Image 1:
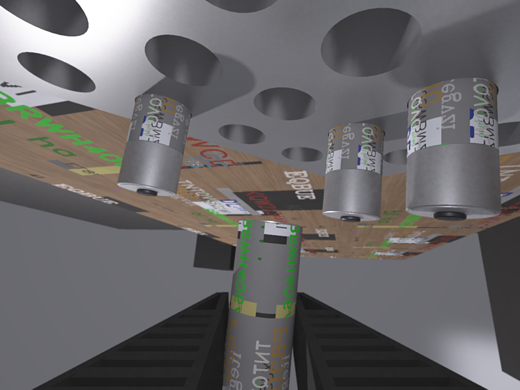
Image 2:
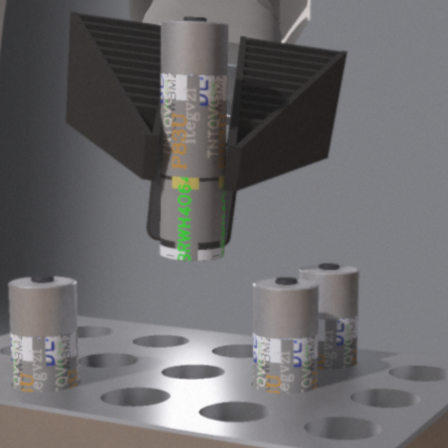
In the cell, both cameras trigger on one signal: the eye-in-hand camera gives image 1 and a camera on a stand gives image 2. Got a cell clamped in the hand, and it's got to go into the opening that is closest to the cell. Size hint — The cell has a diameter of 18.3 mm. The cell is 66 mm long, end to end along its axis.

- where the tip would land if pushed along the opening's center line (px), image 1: [284, 110]
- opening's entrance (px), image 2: [193, 371]
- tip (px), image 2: [192, 255]
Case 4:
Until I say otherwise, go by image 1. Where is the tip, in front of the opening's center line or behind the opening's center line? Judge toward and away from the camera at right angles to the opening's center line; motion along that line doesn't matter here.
behind
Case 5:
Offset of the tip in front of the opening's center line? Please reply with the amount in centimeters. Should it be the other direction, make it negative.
-0.30
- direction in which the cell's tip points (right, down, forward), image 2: [-0.03, 0.97, 0.24]
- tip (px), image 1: [270, 222]
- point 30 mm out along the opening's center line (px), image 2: [192, 272]
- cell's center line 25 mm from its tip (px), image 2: [193, 168]
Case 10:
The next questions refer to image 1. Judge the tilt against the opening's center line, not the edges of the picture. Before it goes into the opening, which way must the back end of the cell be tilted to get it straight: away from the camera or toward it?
The back end must be tilted 3.1° toward the camera.
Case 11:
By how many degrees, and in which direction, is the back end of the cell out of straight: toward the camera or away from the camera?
3.1°, away from the camera
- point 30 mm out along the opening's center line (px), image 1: [273, 203]
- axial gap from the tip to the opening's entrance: 3.53 cm
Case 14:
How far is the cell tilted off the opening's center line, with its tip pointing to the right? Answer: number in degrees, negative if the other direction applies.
-1.0
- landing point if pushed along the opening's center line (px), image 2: [192, 374]
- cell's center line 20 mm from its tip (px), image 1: [263, 293]
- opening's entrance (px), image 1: [284, 105]
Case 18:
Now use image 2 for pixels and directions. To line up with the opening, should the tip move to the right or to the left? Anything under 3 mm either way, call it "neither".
neither
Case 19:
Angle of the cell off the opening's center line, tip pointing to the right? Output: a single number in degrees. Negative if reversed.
-1.0
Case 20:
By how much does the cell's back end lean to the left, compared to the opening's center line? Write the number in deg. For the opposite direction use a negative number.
-1.0
